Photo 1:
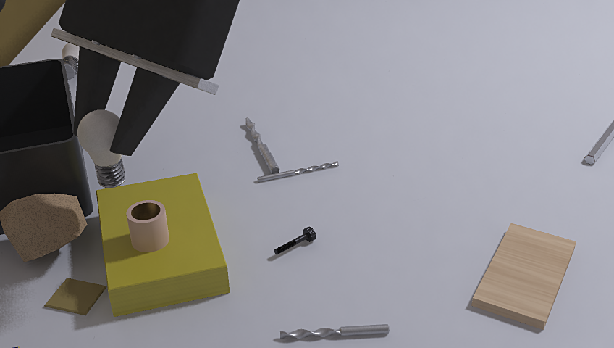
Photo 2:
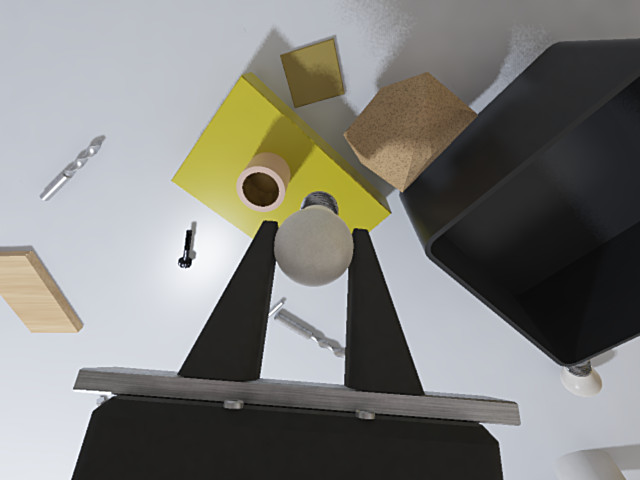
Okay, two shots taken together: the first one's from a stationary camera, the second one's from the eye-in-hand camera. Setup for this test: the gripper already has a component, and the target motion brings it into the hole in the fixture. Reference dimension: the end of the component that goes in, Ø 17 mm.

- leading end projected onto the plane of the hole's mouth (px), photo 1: (114, 194)
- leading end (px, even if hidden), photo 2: (319, 207)
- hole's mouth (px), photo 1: (145, 211)
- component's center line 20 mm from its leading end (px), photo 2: (316, 227)
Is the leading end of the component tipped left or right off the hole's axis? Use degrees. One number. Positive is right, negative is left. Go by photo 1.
1.0
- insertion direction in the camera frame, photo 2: [0.03, -0.53, 0.85]
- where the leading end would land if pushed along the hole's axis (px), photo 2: (320, 198)
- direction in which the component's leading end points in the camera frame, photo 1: [0.02, 0.79, 0.61]
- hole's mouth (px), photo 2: (260, 190)
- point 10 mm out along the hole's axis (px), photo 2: (256, 198)
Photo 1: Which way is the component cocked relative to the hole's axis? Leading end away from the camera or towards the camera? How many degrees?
3.2 deg away
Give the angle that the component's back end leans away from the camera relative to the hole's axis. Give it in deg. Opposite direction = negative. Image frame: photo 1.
-3.2
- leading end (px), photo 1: (112, 180)
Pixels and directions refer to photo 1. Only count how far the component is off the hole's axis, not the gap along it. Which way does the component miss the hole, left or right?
left
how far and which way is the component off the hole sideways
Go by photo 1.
16.3 mm left
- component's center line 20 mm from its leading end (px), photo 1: (106, 153)
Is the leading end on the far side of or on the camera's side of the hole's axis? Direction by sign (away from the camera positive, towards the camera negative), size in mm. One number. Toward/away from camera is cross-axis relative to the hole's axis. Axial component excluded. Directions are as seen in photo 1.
23.6
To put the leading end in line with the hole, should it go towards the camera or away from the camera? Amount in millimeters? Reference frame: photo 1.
23.6 mm towards
